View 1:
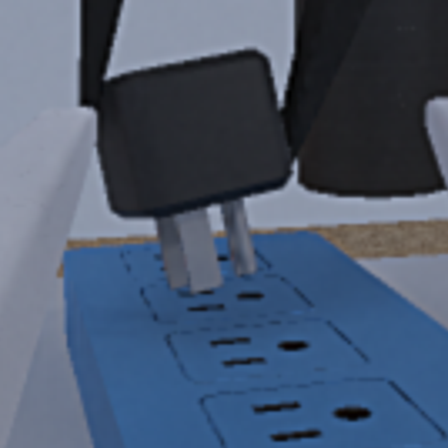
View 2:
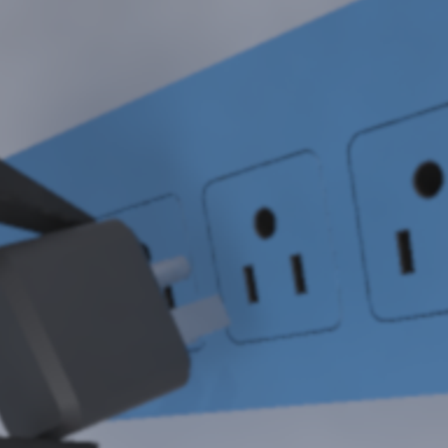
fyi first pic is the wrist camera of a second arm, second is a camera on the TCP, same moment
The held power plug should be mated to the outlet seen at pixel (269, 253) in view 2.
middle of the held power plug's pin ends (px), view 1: (219, 282)
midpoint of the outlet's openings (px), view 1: (263, 348)
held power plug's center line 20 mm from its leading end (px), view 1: (198, 182)
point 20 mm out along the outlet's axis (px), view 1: (260, 244)
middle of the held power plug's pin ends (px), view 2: (196, 294)
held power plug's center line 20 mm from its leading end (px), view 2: (115, 322)
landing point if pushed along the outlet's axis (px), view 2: (231, 291)
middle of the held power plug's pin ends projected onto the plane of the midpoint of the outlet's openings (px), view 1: (221, 333)
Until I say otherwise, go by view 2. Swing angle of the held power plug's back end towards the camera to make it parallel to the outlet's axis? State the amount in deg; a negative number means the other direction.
7.7
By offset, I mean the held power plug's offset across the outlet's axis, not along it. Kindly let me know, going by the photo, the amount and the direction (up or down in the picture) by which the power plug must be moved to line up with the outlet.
Up, 6.7 mm
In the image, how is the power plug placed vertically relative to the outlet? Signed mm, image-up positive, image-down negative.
-6.7 mm
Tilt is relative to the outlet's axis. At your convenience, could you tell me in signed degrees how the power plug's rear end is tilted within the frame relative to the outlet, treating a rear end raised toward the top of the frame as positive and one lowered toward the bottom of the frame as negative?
-9.6°
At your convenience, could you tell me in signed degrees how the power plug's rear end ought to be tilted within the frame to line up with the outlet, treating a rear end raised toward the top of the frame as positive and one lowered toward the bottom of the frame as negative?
+9.6°
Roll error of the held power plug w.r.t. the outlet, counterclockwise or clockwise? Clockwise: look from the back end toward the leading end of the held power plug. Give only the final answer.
counterclockwise
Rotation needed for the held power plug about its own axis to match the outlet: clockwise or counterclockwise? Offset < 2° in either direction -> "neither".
clockwise
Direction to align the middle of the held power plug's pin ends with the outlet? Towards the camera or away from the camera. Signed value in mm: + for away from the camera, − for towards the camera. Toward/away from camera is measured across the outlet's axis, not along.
-11.6
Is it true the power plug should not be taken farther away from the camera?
Yes
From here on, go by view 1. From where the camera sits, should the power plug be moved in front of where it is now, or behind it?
in front
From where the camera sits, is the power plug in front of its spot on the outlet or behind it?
behind
